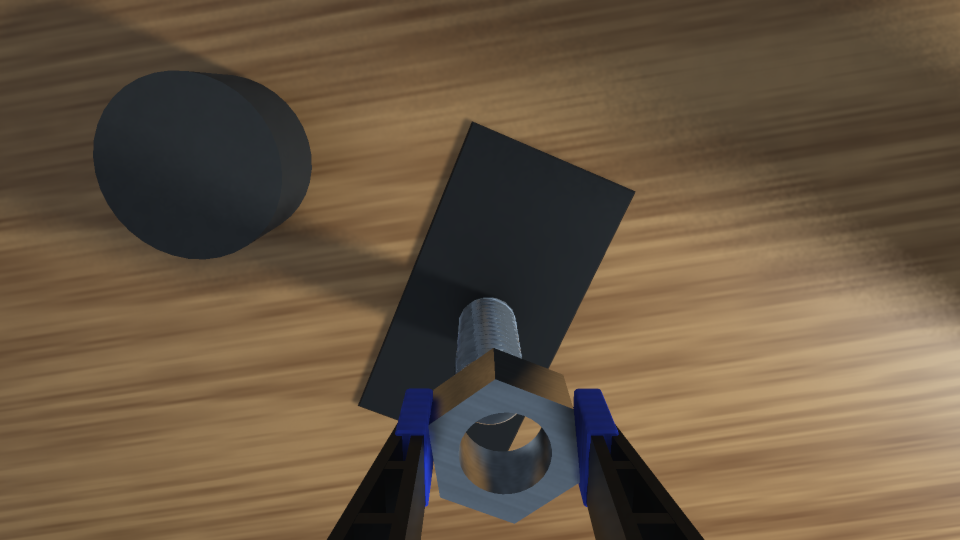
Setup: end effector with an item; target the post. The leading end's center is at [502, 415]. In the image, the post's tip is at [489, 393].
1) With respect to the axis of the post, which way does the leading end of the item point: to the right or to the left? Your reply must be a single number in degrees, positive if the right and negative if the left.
0
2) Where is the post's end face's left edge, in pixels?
[455, 394]
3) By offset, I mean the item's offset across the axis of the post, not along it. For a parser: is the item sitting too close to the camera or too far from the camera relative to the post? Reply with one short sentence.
It is too far from the camera.
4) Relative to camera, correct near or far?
Near
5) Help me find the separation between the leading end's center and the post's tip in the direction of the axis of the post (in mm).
7.6
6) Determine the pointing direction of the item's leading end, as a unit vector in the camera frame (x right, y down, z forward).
[0.00, -0.28, 0.96]
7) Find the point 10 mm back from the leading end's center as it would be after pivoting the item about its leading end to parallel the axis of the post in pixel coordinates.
[504, 437]
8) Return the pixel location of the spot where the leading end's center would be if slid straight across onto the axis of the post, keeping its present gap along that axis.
[490, 407]
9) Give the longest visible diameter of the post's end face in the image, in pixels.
69
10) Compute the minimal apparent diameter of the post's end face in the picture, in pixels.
62
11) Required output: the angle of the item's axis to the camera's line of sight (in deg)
30
